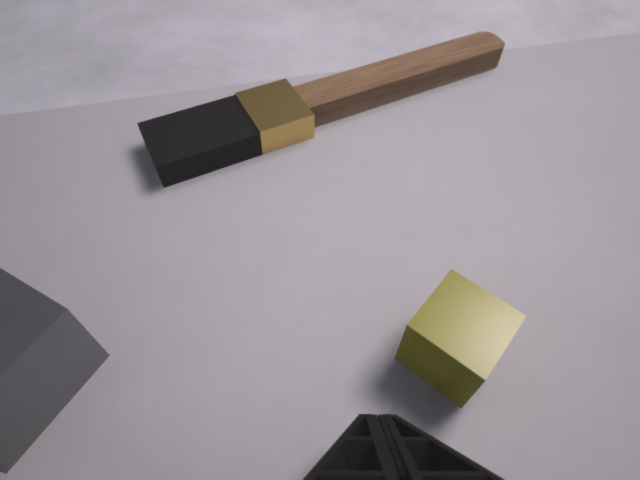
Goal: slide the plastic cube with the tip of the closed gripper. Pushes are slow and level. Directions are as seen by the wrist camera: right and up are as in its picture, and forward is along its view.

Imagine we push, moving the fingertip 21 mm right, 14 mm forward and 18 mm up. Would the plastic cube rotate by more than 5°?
No

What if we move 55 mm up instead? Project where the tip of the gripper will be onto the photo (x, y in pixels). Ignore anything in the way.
(377, 227)
